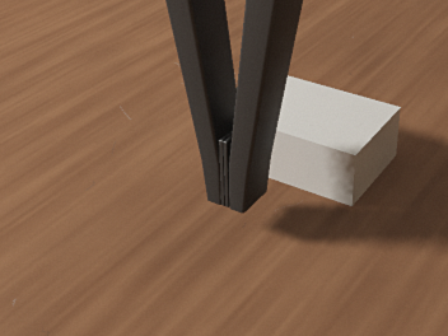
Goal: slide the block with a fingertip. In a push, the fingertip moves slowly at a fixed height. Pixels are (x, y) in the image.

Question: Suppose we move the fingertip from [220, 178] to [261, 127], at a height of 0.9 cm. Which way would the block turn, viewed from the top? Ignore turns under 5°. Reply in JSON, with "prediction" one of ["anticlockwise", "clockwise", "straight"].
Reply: {"prediction": "clockwise"}

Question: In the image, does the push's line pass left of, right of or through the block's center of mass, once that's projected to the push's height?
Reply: Left of it

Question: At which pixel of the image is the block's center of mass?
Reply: [306, 133]

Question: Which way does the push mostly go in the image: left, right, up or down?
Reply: up
